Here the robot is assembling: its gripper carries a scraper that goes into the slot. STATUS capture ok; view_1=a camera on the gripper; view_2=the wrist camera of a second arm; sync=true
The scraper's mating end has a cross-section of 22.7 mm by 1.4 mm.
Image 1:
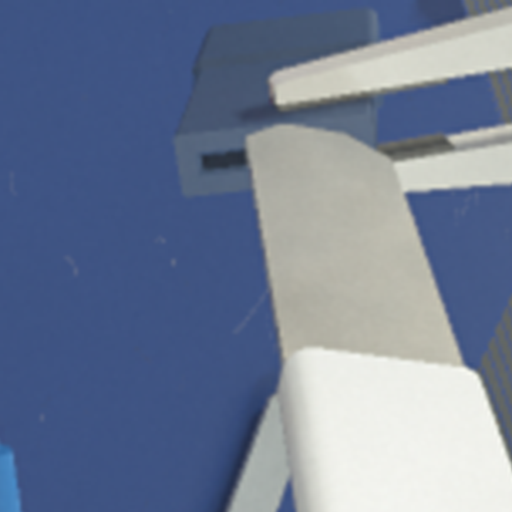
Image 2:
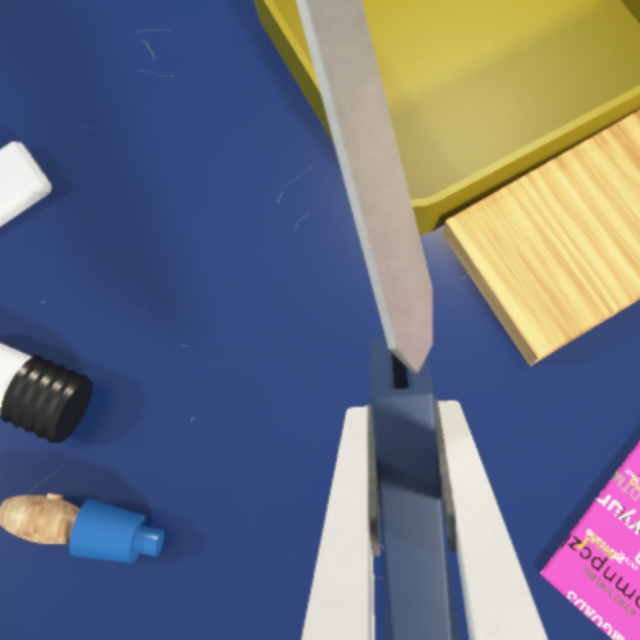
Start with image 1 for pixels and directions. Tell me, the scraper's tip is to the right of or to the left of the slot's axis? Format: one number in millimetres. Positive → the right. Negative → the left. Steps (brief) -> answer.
Leading end at (313, 130), slot at (276, 155)
Gap along the axis ≈ 2.8 mm
Pushed straight in, it lands at (313, 125)
Its miss has a component of 33.2 px to the right
Scale that way ≈ 6.34 px/mm
Offset = 33.2 / 6.34 = 5.2 mm
Answer: 5.2

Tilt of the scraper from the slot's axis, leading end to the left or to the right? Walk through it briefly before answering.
Leading end at (313, 130)
50 mm back along its center line: (354, 289)
If it were straight, that would be at (302, 237)
The difference has a component of 59.2 px to the right
At about 7.8 px/mm, that's 59.2 / 7.8 = 7.6 mm
Its rear end leans asin(7.6 / 50) = 9° that way, so its leading end points to the left
Answer: Left

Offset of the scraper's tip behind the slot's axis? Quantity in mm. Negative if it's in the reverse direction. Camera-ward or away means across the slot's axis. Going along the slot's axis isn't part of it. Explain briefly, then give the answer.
Image 1: leading end at (313, 130), slot at (276, 155)
Image 2: leading end at (423, 359), slot at (399, 363)
Let g be the gap along the axis, d the offset away from image 1's camera, and s the offset to the right in image 1
s ≈ 5.2 mm
In image 1 it looks -4.8 mm out along the axis: 0.29 g + 0.96 d - 0.03 s = -4.8
In image 2 it looks 0.5 mm out along the axis: 0.95 g + 0.08 d - 0.31 s = 0.5
Solving: g = 2.7 mm, d = -5.7 mm
Answer: -5.7

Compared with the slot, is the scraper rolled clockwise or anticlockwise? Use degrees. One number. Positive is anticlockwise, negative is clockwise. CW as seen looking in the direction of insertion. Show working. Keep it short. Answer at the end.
Across its leading end, its midline runs from (282, 125) to (344, 135)
Matched to the slot, that would run from (281, 135) to (344, 125)
So it's rolled about 19° clockwise
Answer: -19

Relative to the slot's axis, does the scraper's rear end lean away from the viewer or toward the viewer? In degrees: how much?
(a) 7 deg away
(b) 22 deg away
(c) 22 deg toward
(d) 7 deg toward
a

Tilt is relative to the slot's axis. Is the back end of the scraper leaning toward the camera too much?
No
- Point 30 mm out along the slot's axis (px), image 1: (265, 216)
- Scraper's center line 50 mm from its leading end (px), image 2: (349, 70)
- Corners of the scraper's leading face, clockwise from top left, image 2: (428, 345), (432, 345), (417, 373), (413, 373)
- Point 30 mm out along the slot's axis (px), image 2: (385, 198)
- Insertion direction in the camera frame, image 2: [0.09, 0.98, 0.15]
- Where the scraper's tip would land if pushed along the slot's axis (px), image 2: (424, 374)

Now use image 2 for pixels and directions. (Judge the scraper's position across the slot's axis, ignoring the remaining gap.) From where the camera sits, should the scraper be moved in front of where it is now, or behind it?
behind

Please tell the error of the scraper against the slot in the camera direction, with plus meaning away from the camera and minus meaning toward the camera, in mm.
-6.5 mm
